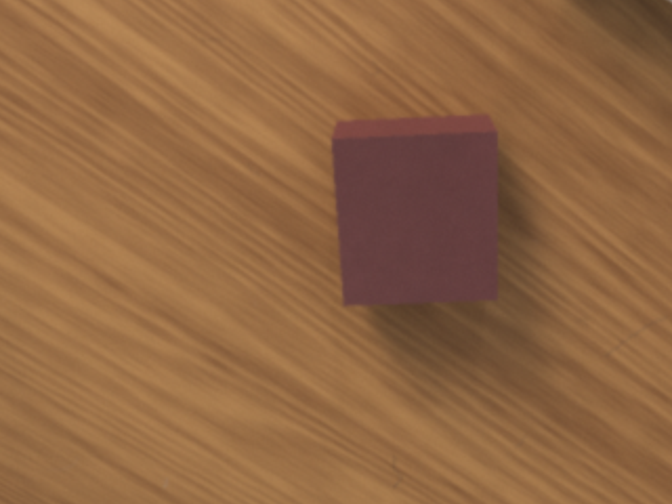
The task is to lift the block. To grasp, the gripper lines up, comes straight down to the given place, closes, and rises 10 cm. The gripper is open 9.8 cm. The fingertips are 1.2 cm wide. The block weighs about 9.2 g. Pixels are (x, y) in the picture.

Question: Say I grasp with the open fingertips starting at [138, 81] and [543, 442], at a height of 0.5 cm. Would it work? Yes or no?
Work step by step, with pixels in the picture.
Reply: Way in: clear.
The fingers overlap it by 0.9 cm from their tips.
They meet a corner or a slope.
That's too steep for friction to hold.
Answer: No
